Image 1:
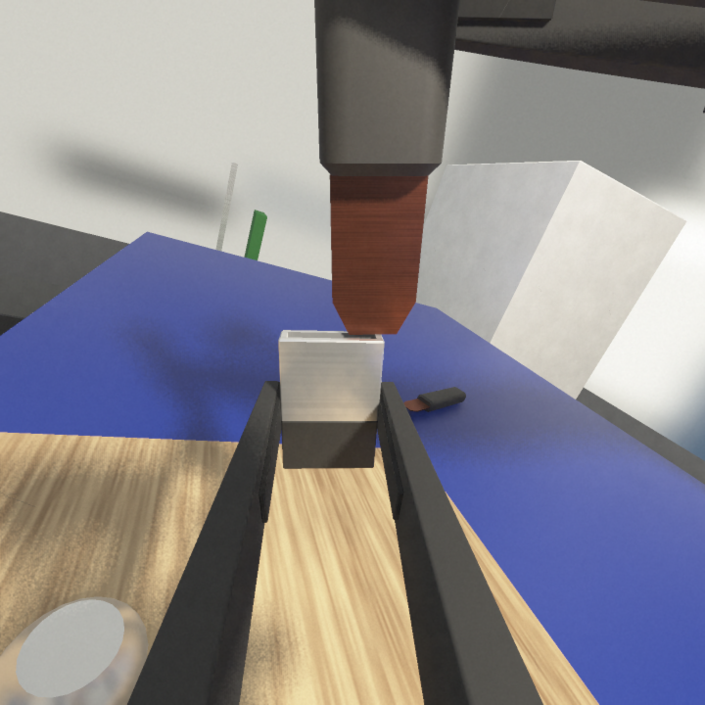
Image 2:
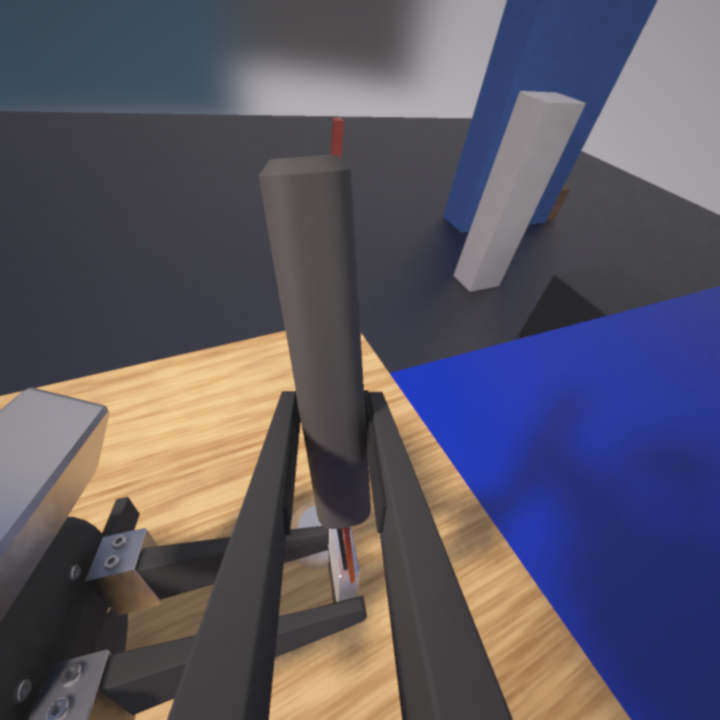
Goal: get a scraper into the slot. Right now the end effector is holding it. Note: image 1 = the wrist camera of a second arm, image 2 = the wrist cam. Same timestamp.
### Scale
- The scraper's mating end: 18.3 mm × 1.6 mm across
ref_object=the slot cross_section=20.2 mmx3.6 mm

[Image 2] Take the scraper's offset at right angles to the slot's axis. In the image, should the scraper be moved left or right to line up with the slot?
Left

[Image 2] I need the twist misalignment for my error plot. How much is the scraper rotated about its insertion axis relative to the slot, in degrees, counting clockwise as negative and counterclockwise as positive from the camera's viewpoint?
-2°

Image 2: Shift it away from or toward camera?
Away

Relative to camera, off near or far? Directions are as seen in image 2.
Near

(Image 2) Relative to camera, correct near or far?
Far

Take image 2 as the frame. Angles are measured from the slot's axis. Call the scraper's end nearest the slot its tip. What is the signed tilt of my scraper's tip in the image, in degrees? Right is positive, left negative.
7°

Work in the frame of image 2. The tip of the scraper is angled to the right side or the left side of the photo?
It is angled to the right side.

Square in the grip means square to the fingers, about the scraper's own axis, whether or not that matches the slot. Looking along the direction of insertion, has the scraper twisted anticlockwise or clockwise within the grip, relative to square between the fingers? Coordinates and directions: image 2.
anticlockwise
